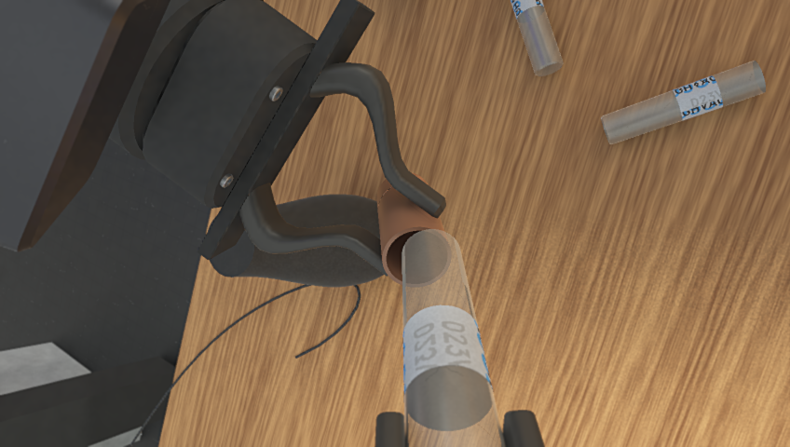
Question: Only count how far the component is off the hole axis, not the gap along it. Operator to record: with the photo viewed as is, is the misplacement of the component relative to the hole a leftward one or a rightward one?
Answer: Rightward

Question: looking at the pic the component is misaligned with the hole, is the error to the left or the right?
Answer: to the right

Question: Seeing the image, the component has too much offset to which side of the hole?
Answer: The right

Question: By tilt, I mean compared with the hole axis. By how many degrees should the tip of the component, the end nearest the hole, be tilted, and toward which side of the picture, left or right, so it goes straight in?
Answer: 4° to the left

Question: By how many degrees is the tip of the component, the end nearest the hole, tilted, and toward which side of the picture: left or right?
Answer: 4° to the right

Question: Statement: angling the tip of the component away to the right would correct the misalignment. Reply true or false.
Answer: false

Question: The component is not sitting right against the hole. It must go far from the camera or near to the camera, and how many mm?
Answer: Far from the camera, by 2.7 mm.
